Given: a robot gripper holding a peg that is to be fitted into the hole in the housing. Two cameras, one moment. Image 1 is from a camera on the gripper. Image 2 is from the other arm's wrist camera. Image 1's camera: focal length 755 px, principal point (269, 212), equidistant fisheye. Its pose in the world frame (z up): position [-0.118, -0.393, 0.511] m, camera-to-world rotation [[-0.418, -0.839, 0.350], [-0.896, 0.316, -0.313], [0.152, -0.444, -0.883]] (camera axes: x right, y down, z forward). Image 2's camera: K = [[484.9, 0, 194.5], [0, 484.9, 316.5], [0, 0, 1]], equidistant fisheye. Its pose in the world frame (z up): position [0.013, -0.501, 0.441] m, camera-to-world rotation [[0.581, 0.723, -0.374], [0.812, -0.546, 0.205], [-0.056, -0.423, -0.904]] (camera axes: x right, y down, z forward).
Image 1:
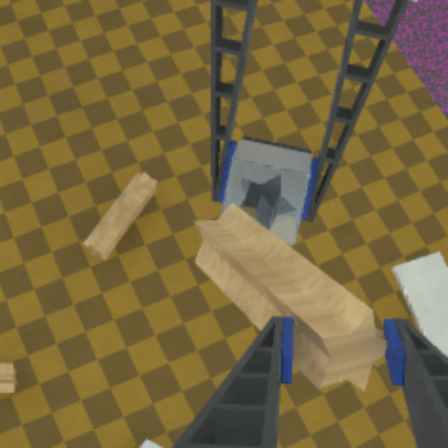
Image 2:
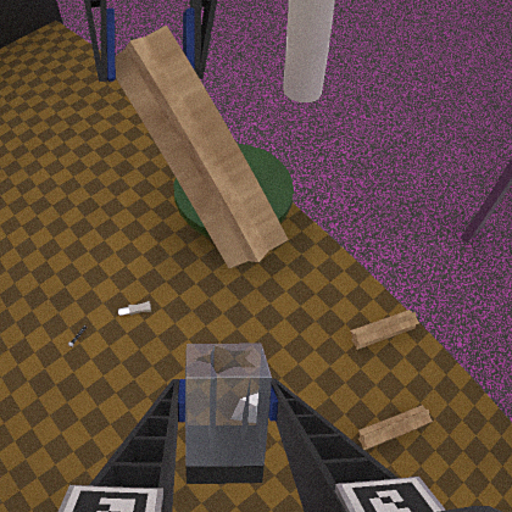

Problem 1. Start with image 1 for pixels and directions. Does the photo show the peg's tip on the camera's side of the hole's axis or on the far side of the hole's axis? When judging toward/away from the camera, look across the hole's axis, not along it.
far side
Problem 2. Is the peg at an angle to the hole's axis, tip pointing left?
yes
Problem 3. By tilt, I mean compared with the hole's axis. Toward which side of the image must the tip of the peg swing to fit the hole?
Right
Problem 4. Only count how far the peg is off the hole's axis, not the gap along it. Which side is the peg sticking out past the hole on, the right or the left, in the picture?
left
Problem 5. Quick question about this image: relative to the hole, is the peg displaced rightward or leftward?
It's displaced leftward.
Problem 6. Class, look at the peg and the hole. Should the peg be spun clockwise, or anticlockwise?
clockwise
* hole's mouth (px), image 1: (263, 202)
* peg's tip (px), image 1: (222, 237)
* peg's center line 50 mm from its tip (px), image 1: (307, 313)
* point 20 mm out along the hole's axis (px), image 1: (259, 220)
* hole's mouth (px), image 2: (226, 358)
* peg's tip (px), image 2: (258, 251)
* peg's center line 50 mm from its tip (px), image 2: (174, 104)
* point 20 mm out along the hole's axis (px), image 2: (227, 299)
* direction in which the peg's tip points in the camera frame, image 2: [0.50, 0.80, 0.33]
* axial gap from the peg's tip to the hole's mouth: 34.5 mm
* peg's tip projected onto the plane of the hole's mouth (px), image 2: (253, 354)
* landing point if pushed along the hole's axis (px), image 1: (234, 205)
